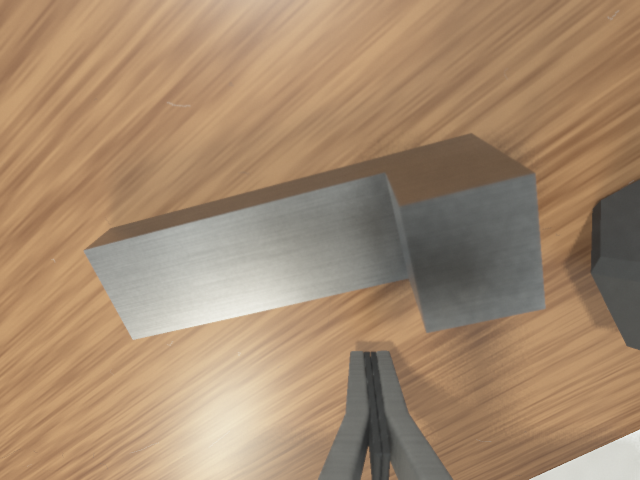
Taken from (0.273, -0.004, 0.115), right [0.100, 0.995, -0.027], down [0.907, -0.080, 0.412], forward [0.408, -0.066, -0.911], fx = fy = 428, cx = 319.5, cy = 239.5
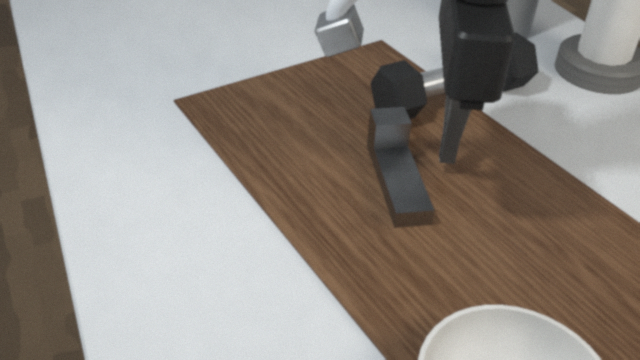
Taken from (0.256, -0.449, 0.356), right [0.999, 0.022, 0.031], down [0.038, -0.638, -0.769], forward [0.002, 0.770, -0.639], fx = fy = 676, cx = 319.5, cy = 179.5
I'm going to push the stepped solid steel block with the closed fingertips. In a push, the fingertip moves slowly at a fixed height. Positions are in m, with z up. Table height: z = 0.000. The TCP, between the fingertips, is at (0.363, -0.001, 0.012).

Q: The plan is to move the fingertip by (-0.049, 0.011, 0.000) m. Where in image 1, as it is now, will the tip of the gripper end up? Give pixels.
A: (403, 215)

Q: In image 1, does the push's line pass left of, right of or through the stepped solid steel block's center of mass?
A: Right of it

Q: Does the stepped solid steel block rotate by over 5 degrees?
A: Yes

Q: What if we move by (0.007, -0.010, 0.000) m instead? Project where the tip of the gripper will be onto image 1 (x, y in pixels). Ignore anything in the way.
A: (337, 387)

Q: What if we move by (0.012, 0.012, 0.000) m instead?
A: (409, 395)
